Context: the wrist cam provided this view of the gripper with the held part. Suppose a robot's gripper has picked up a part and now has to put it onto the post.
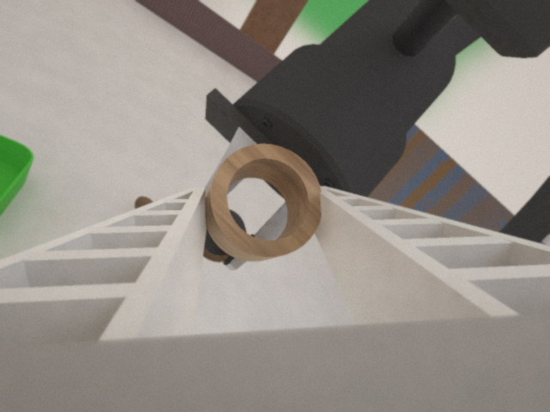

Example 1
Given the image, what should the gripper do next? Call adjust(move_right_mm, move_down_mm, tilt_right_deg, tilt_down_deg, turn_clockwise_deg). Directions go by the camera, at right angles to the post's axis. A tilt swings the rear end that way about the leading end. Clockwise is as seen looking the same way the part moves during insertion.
adjust(-11.1, 6.4, -7, 4, 0)

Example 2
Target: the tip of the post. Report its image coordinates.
(221, 231)

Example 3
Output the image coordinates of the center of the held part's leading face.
(253, 212)

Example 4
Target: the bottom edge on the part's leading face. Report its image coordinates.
(254, 261)

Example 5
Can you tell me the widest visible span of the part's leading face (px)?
98

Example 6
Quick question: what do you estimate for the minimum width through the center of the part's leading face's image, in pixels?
93

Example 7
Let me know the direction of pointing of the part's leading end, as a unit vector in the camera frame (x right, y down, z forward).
[-0.28, 0.21, 0.94]

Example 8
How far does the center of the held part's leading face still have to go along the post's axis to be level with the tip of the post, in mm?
Can't tell exactly from nearly end-on: about 9 to 24 mm. A side view would help.

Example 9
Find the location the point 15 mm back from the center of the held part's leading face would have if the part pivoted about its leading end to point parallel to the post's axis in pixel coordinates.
(258, 206)

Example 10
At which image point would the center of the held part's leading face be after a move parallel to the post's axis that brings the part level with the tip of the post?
(250, 215)

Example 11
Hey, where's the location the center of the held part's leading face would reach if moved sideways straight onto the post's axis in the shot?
(222, 229)

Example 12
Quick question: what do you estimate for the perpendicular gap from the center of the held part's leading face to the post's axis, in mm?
12.8
